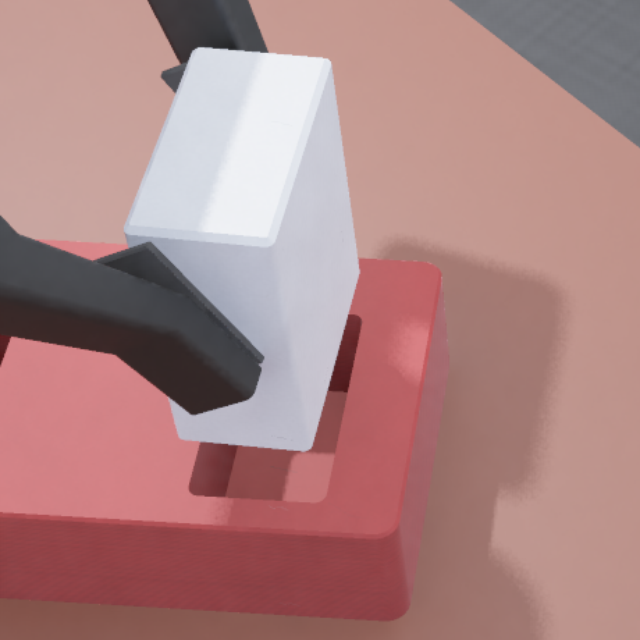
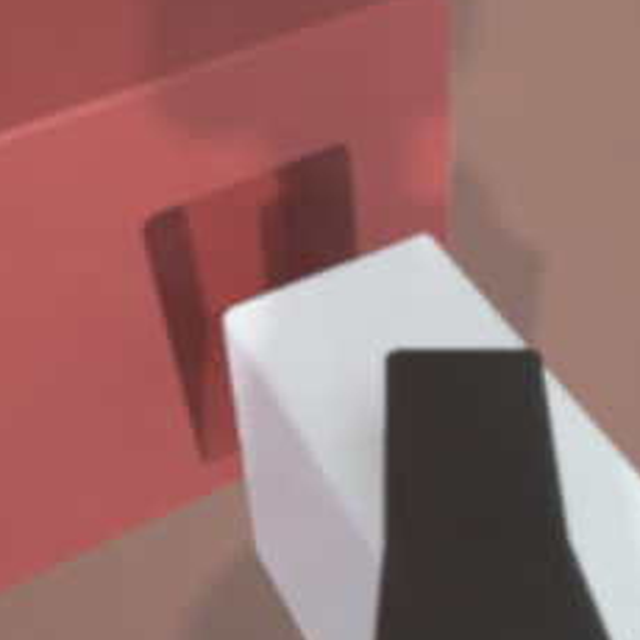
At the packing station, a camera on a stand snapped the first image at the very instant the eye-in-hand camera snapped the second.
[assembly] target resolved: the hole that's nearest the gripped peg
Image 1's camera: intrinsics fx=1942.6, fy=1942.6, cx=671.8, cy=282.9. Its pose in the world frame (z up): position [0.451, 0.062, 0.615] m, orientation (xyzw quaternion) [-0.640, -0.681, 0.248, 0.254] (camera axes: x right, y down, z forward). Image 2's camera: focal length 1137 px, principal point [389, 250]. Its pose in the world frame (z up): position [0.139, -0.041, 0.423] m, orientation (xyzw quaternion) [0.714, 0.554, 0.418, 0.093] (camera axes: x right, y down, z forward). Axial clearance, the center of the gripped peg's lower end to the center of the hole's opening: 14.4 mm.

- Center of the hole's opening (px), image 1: [278, 401]
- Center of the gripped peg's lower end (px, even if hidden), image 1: [272, 353]
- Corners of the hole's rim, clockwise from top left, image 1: [235, 307], [363, 314], [324, 503], [186, 495]
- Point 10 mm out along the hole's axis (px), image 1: [271, 366]
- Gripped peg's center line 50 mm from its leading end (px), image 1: [233, 149]
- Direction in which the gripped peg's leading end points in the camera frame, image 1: [-0.03, 0.66, 0.75]
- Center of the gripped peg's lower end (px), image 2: [333, 400]
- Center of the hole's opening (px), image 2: [269, 317]
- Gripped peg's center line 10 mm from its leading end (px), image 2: [377, 465]
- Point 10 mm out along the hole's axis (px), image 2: [307, 373]
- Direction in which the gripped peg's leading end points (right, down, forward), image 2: [-0.49, -0.60, 0.63]
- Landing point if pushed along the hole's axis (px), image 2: [277, 317]
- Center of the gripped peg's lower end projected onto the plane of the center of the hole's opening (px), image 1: [282, 404]

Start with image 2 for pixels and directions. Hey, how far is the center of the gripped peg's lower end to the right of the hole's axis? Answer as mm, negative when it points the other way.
0.7

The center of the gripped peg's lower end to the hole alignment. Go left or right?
Left

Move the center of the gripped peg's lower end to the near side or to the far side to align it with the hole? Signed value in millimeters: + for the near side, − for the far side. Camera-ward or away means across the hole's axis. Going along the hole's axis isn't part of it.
0.8

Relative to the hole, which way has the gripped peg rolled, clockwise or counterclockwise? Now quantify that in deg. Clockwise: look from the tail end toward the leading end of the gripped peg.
Clockwise, 3°
